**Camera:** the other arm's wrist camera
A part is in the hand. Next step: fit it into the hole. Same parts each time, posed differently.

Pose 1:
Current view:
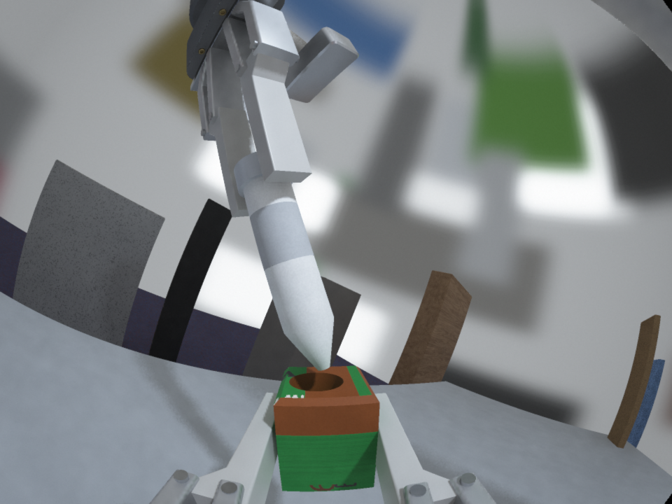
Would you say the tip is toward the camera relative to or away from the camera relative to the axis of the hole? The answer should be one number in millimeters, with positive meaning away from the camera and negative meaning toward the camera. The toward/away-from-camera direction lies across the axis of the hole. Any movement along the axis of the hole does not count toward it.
1

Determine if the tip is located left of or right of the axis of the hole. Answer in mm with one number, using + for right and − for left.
3

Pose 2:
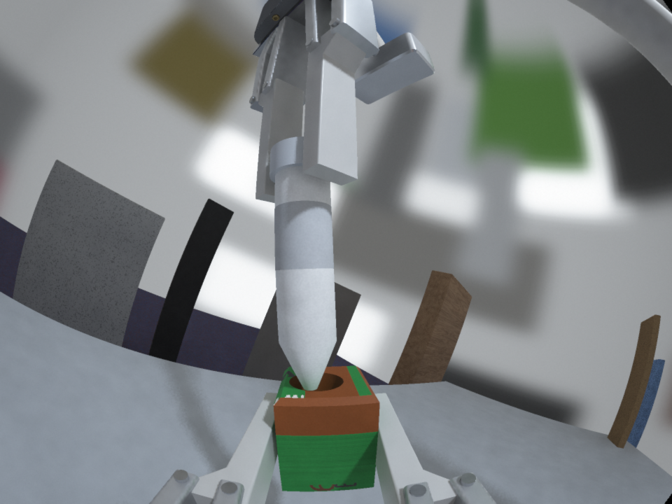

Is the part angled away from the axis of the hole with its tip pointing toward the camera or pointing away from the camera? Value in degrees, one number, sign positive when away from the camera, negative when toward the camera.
1.8

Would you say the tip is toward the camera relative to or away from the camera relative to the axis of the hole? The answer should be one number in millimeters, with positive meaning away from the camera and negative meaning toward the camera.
-8

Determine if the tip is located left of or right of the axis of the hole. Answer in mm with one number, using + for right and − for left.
-2

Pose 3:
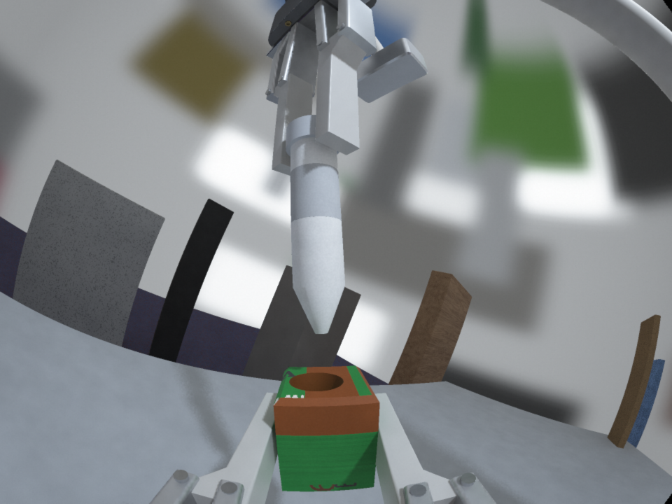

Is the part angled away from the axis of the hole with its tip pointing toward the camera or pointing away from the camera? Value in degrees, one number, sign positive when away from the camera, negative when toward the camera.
-0.7

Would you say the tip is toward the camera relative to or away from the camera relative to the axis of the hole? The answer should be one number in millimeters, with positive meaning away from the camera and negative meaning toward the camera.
2

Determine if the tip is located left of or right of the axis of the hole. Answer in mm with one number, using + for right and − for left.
2

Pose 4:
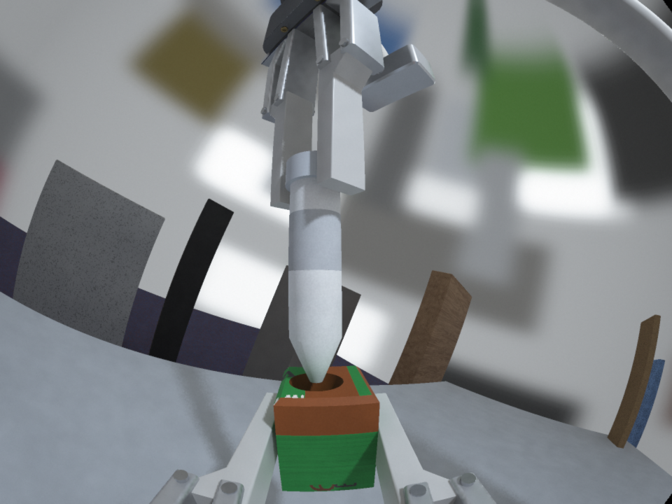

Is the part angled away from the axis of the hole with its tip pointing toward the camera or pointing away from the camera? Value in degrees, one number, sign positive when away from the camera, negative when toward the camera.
0.0

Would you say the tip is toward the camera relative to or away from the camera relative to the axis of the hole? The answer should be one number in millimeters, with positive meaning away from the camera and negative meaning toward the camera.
0

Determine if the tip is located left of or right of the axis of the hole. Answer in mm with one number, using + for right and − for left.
0

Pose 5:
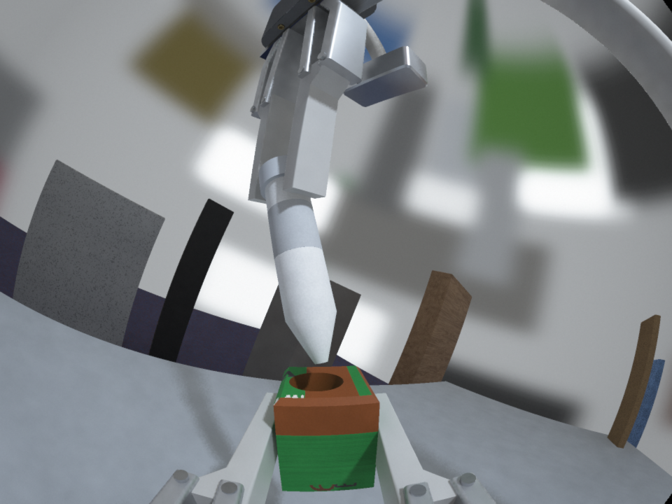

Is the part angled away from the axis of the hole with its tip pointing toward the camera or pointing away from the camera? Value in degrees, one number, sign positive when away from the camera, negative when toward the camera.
-12.6

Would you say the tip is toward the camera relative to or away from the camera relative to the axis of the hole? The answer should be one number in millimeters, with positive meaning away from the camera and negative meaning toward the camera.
-2

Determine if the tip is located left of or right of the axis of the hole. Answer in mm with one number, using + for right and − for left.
2

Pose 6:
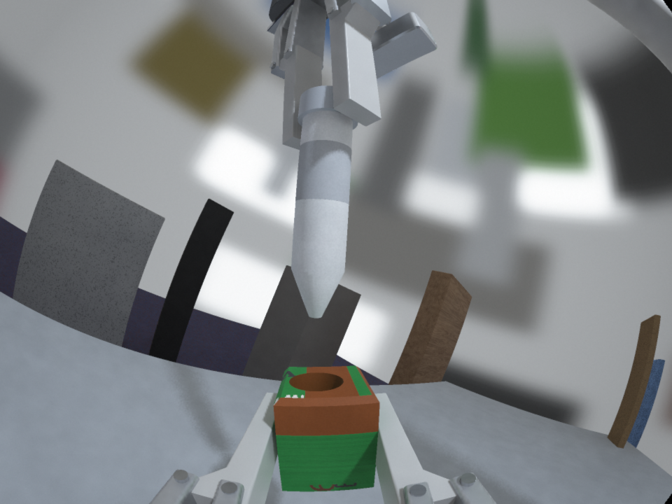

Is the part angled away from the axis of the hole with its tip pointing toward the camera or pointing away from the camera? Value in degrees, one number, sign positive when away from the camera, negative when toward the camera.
9.7

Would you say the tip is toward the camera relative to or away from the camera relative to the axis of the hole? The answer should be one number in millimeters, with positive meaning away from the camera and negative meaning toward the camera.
2

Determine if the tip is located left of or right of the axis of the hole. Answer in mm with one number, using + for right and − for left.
0

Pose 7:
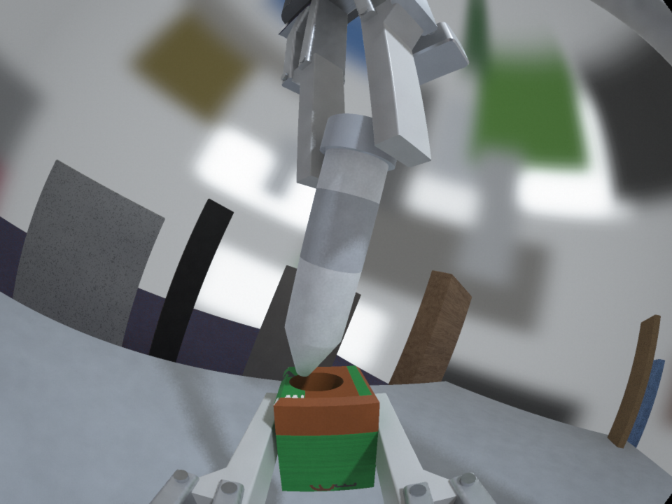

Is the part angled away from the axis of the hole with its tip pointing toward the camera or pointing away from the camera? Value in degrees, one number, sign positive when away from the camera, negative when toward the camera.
17.6

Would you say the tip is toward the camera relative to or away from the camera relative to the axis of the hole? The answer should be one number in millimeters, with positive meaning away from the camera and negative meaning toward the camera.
-4

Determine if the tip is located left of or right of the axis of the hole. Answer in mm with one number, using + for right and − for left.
-5
